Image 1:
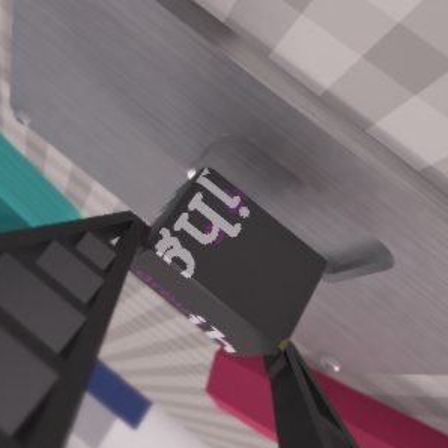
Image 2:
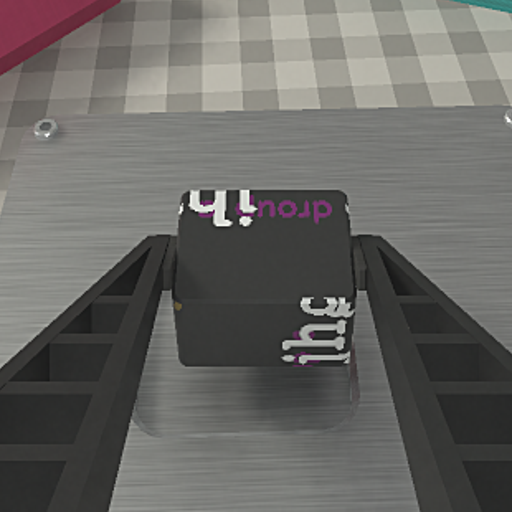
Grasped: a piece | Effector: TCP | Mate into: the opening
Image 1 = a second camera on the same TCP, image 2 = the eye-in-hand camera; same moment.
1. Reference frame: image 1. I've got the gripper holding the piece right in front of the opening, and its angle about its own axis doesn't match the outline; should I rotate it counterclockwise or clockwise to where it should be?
Rotate it 2° counterclockwise.
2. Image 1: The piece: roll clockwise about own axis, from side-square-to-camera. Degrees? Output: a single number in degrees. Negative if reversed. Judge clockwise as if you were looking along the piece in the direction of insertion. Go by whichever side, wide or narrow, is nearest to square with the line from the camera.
13
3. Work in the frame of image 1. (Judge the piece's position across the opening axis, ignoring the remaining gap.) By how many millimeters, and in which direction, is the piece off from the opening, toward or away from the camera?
3 mm away from the camera
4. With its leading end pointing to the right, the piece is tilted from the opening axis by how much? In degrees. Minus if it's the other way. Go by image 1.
0
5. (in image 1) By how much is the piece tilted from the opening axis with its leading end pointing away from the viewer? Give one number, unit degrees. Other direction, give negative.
1
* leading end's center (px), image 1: (246, 224)
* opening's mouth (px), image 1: (280, 214)
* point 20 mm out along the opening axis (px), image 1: (231, 294)
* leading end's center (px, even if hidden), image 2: (264, 308)
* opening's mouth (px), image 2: (243, 342)
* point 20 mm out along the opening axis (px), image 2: (242, 277)
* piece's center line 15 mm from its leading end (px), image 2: (264, 259)
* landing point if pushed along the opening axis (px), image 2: (264, 323)
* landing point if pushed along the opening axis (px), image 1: (257, 206)
